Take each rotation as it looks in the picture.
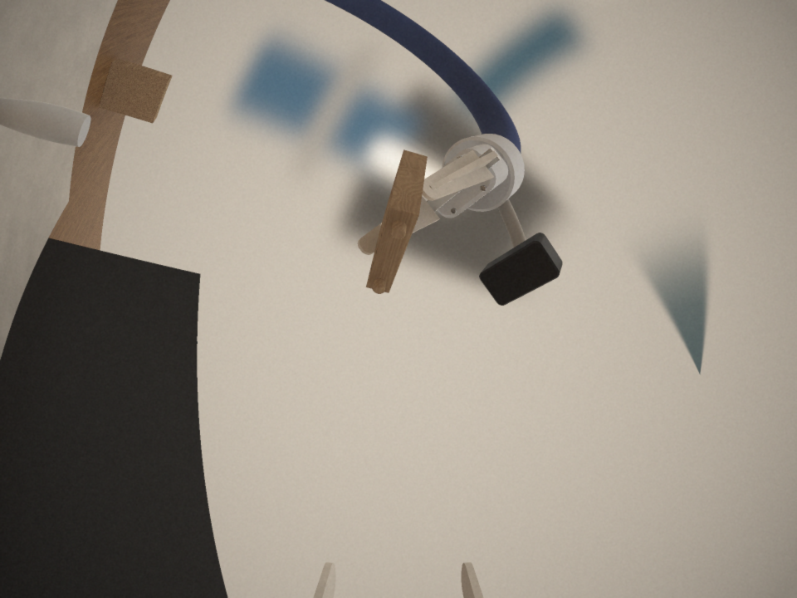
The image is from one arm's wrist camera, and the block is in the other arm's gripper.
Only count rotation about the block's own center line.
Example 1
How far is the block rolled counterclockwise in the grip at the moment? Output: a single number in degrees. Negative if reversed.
23.7
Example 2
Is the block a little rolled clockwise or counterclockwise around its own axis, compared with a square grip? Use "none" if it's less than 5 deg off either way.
counterclockwise
